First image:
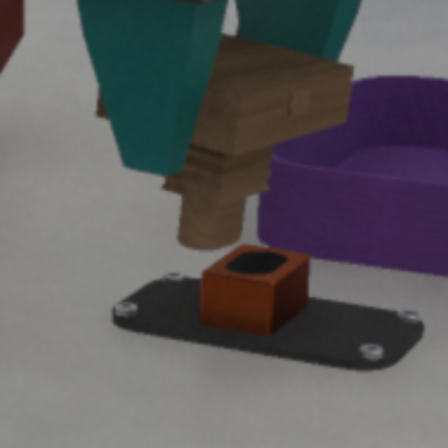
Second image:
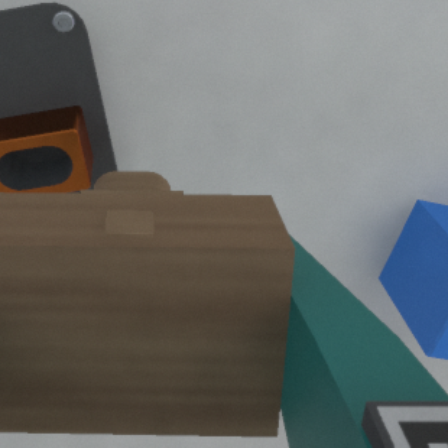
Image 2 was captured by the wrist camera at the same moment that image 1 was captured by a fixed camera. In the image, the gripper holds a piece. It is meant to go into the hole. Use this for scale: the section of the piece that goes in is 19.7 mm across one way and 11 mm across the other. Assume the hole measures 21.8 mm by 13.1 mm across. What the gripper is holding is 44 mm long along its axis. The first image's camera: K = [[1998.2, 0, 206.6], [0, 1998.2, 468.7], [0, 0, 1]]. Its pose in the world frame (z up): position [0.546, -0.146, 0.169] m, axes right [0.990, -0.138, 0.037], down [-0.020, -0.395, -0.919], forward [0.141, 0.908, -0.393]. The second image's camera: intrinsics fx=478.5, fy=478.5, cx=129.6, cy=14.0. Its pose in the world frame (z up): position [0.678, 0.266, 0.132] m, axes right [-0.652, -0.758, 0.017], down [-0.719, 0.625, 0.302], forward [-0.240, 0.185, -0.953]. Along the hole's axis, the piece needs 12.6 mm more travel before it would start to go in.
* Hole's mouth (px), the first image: (256, 262)
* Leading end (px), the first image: (209, 240)
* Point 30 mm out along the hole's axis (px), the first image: (262, 147)
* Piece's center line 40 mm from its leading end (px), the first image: (229, 78)
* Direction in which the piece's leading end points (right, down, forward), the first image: [-0.12, 0.91, 0.40]
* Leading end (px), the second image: (132, 189)
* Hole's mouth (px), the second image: (34, 168)
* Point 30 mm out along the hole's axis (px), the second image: (10, 251)
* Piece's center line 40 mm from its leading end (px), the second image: (129, 325)
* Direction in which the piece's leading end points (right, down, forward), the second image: [0.02, -0.23, 0.97]
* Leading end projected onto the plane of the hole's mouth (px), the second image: (131, 160)
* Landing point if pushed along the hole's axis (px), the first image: (207, 290)
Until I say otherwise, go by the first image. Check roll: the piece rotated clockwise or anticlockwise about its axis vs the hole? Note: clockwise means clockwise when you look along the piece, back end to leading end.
Clockwise
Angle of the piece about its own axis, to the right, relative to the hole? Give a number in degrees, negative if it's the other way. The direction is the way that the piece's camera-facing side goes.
-10
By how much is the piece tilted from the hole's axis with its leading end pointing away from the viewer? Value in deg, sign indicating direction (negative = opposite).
1
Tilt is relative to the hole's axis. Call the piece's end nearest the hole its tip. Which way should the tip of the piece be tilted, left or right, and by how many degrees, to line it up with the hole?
Right, 5 degrees
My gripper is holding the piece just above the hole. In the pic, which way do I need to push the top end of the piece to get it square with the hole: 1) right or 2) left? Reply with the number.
2
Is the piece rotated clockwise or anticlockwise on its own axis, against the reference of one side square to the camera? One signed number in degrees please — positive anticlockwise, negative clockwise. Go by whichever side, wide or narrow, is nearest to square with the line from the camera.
-31
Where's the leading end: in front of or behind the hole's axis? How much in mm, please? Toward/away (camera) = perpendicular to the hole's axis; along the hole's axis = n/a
In front, 24 mm
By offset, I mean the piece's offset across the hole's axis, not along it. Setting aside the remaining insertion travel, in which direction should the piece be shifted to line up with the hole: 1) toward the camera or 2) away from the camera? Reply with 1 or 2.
2
